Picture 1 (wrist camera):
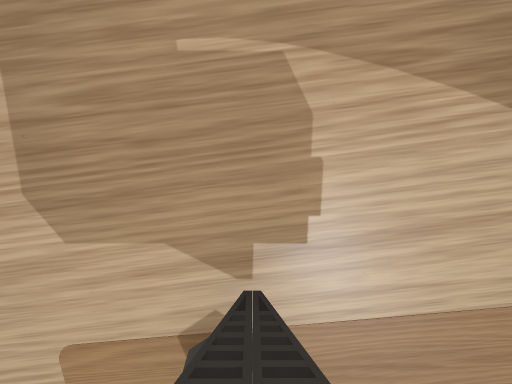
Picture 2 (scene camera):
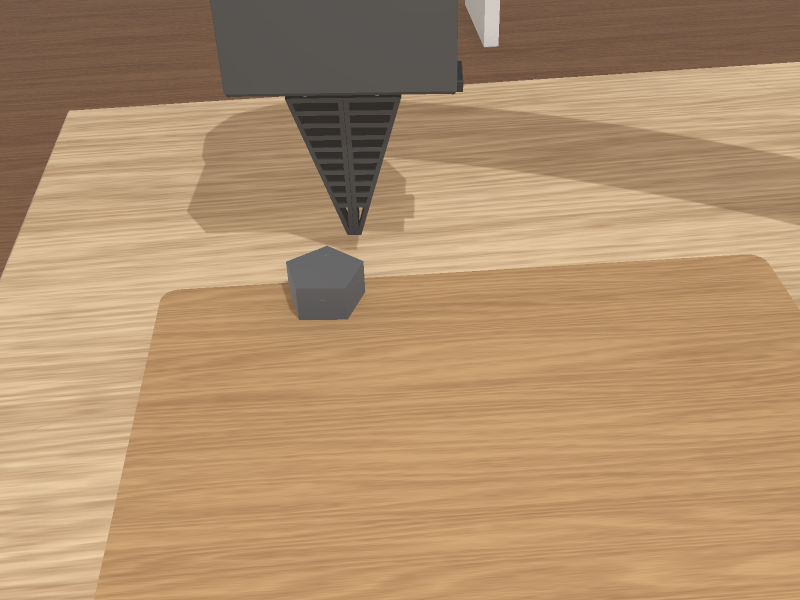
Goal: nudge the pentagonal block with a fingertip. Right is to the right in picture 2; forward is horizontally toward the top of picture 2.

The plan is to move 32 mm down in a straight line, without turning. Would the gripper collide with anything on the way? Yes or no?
Yes
